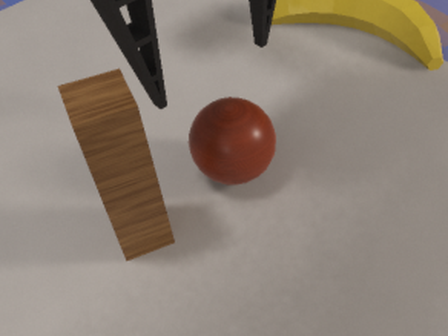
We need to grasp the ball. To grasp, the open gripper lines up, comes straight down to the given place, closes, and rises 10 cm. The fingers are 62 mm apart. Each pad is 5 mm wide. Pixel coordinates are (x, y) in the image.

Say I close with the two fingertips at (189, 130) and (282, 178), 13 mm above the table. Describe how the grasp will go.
It's held firmly, and lifts cleanly.
